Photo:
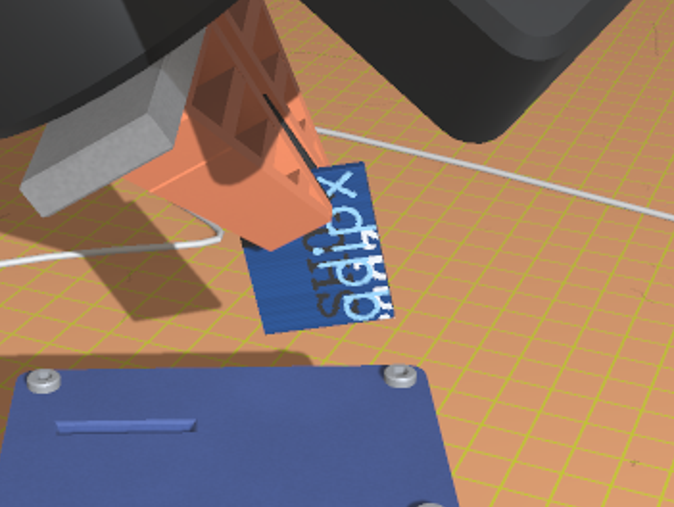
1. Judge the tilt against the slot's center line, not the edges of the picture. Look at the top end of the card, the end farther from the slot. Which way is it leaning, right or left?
Left
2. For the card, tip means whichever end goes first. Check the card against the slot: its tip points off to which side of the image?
Right
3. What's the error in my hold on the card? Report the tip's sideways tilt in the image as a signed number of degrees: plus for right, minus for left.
13°
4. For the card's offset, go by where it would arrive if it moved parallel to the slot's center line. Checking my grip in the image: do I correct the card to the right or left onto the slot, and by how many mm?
Left, 38 mm
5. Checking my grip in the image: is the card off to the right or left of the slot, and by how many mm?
Right, 38 mm
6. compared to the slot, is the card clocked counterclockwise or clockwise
clockwise
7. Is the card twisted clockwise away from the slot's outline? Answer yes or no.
Yes
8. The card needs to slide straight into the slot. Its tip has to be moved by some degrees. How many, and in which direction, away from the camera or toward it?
4 degrees, toward the camera.
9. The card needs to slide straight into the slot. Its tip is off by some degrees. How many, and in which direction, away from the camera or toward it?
4 degrees, away from the camera.
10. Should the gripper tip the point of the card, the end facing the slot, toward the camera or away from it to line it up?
Toward the camera
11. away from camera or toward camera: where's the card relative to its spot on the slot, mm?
away from camera, 3 mm
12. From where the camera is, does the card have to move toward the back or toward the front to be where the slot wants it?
front
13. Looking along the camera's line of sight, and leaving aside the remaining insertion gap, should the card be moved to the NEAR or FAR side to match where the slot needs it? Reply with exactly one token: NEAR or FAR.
NEAR
